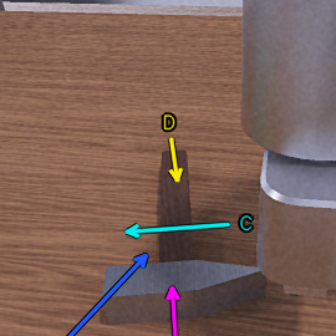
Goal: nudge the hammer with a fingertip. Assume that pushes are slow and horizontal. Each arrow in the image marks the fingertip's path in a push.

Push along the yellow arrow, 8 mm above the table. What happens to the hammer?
It slides along with almost no turn.
